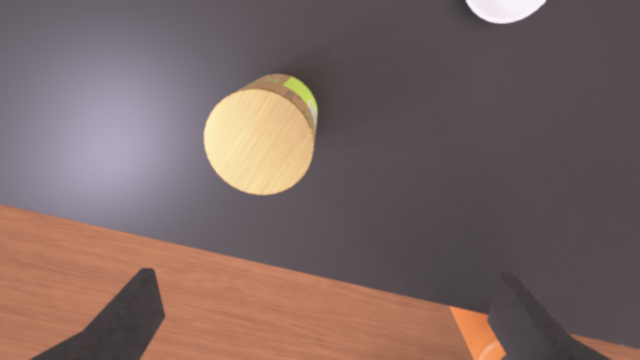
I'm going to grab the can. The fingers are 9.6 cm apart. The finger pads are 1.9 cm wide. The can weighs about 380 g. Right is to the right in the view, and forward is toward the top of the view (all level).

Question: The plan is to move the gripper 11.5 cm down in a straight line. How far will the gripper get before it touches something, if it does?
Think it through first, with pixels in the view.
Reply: Path of the gripper's tip: (324, 296) to (325, 162)
Height above the table: 25.1 cm to 13.6 cm
Nothing is in the way.
Answer: All the way
